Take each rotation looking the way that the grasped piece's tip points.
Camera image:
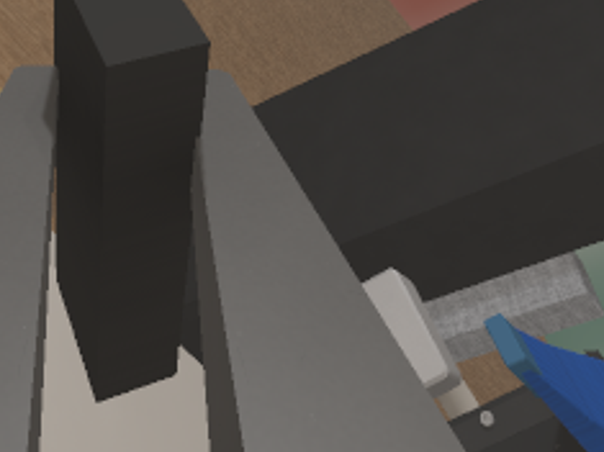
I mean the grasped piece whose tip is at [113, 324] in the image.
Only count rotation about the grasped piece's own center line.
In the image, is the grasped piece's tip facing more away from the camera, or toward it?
away
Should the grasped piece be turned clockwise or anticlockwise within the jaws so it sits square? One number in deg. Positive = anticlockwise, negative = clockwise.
-20
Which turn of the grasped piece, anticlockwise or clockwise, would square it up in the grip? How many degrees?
clockwise, 20°
